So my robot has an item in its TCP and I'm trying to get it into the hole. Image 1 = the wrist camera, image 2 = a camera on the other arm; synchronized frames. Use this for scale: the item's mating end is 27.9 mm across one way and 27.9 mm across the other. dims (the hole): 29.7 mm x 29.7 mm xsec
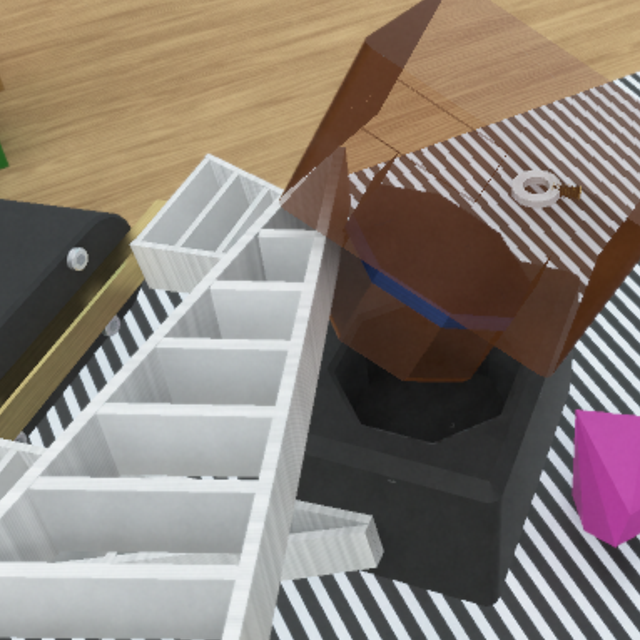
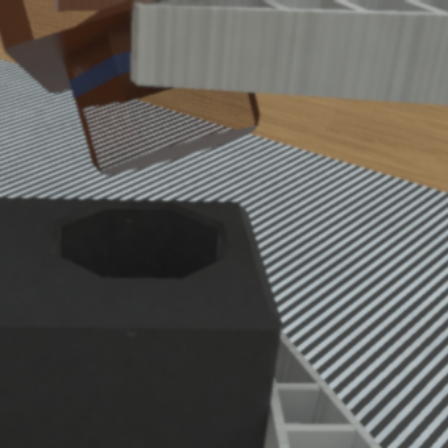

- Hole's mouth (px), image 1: x=428, y=362
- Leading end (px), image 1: x=400, y=317
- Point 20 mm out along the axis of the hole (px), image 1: x=425, y=279
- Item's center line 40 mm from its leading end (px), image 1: x=529, y=118
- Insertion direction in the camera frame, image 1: [-0.05, 0.74, 0.67]
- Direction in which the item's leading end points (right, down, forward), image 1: [-0.51, 0.73, 0.44]
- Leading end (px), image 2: x=178, y=151
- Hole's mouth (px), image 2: x=140, y=237
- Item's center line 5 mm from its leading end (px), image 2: x=170, y=121
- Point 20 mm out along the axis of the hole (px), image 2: x=143, y=126
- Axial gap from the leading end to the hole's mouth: 17 mm
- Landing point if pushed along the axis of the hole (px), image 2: x=173, y=242
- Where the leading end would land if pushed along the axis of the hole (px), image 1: x=405, y=385
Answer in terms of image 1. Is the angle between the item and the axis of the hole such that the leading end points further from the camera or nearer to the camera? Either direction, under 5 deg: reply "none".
Nearer
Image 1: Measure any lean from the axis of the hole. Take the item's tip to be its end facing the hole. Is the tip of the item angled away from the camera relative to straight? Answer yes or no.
no
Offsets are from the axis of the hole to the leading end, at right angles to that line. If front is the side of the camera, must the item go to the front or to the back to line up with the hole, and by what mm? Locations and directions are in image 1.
To the back, 5 mm.
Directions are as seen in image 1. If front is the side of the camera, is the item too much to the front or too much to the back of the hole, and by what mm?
Too much to the front, 5 mm.
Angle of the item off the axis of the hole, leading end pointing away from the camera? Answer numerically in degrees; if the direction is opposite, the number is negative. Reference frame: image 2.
-24
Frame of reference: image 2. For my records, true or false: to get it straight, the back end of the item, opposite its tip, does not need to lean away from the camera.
True
